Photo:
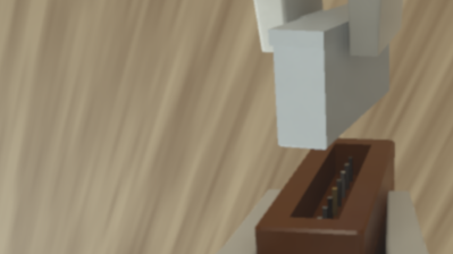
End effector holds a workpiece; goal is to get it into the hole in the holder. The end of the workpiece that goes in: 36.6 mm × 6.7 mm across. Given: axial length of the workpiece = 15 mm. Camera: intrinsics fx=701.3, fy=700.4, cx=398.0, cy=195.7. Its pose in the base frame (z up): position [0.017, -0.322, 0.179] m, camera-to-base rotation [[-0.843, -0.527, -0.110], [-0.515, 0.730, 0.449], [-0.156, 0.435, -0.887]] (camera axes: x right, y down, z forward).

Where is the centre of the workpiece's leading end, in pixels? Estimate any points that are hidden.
(341, 115)
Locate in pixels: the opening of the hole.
(336, 175)
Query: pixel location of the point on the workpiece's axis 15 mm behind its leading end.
(340, 17)
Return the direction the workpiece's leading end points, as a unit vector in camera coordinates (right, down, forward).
[-0.01, 0.94, 0.35]
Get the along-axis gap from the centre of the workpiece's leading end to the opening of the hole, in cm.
1.05 cm
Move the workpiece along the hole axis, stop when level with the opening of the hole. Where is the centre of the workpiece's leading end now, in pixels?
(343, 179)
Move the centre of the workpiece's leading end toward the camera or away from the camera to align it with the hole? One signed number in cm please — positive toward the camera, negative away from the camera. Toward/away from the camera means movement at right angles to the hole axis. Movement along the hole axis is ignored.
-0.19
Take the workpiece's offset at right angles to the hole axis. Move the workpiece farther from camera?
Yes
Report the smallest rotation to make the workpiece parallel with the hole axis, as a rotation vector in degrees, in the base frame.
[0, 0, 0]
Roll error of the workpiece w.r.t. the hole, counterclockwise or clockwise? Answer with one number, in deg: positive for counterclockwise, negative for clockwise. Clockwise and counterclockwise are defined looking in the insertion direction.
-7
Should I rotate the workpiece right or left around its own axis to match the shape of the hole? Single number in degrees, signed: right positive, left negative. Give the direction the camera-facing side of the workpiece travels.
7
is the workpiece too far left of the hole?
no
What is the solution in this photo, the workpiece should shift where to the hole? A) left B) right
A
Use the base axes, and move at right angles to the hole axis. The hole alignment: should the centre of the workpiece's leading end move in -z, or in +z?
-z
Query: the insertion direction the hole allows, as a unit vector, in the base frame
[-0.52, 0.85, 0.10]
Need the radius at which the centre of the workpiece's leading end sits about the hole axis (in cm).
0.22 cm
